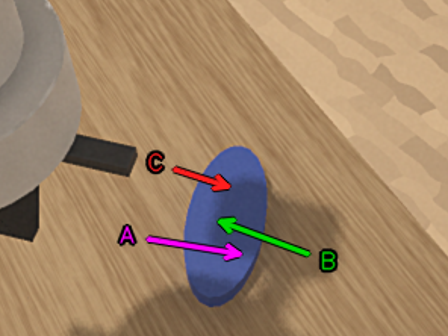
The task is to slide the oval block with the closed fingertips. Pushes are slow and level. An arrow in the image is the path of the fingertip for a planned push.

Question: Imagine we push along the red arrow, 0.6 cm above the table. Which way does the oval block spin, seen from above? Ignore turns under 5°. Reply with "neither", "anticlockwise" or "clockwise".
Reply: clockwise
